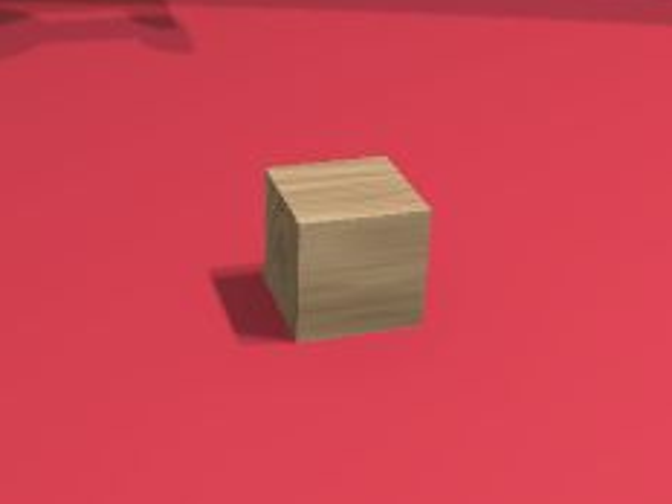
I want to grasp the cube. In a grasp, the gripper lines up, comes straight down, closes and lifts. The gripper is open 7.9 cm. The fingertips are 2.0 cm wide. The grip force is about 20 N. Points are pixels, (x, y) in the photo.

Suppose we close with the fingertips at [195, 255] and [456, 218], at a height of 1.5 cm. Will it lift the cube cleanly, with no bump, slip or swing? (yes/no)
yes
